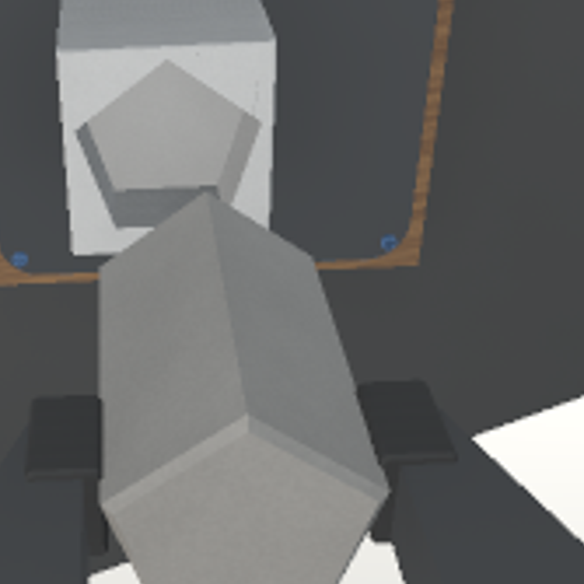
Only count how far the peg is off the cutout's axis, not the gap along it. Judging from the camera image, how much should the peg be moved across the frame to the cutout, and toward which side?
3.2 mm toward the left

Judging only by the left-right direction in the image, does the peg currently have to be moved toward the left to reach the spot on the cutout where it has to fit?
Yes
